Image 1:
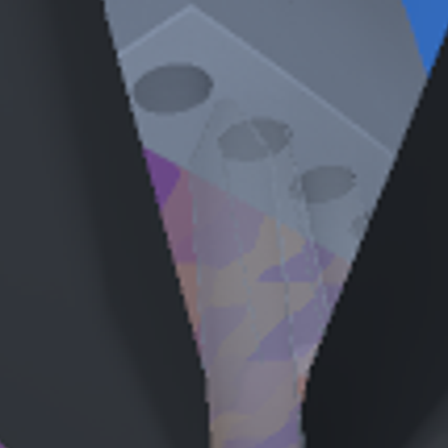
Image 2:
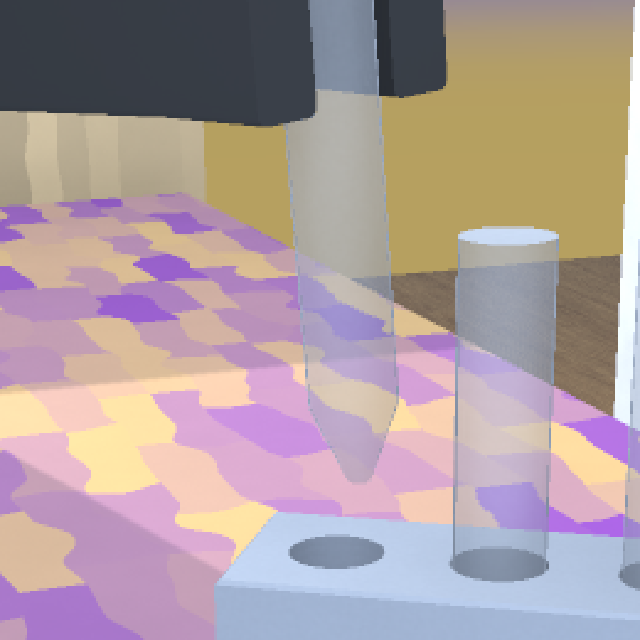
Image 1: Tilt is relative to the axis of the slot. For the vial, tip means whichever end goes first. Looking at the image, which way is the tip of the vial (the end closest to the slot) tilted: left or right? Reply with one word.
right

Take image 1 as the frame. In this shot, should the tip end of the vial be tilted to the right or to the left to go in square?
It should be tilted to the left.

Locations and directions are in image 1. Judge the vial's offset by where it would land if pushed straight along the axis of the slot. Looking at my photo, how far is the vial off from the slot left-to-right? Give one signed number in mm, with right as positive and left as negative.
+7.5 mm

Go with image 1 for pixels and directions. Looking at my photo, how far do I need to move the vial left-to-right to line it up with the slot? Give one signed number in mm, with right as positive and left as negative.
-7.5 mm

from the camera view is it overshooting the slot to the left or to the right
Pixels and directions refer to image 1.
to the right

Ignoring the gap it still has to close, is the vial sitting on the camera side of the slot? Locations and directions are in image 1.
Yes

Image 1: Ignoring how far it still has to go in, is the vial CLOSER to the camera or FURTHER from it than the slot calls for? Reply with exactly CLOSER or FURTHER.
CLOSER
